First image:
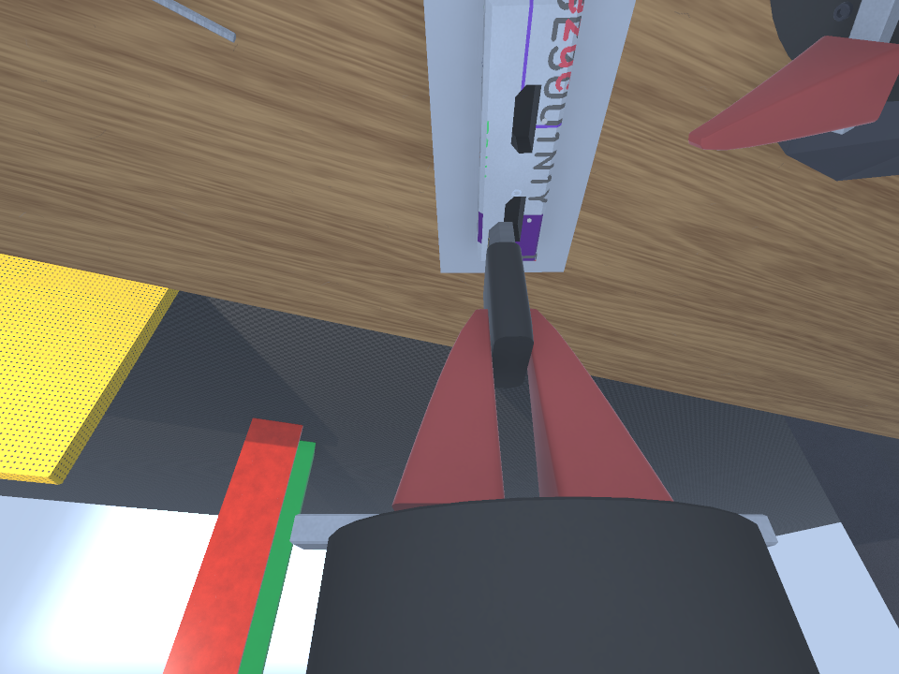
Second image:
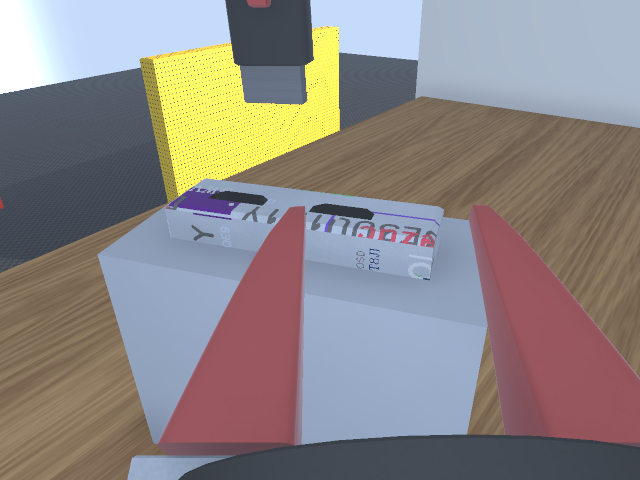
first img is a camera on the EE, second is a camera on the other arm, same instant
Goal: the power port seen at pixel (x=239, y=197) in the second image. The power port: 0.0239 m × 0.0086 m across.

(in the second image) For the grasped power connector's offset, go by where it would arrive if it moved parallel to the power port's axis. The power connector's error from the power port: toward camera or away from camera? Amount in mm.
Away from camera, 2.0 mm.
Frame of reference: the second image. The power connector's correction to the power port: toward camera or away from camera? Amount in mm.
Toward camera, 2.0 mm.
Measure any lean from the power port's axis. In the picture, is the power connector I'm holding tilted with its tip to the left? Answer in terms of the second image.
No
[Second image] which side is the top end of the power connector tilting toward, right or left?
left
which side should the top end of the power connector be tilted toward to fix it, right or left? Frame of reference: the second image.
right
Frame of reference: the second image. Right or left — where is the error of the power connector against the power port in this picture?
Right
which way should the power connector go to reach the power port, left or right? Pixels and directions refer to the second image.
left
